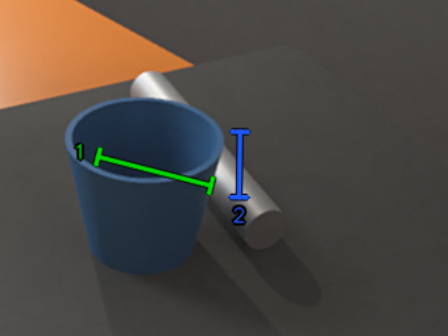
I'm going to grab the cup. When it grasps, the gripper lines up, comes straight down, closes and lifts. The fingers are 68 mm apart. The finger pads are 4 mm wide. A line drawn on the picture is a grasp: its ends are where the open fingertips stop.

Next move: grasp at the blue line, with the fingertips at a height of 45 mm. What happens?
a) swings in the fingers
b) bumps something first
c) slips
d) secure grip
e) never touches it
e
